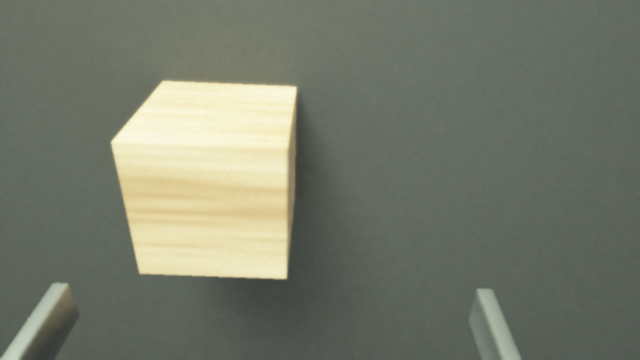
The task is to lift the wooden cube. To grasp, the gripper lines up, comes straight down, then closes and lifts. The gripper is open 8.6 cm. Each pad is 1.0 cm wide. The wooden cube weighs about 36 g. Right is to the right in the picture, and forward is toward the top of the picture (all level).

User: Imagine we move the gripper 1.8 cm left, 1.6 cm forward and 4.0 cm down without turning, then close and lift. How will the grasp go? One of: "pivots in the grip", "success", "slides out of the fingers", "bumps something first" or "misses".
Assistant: success

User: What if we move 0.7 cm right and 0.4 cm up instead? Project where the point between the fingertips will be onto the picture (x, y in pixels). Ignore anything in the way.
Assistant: (306, 313)
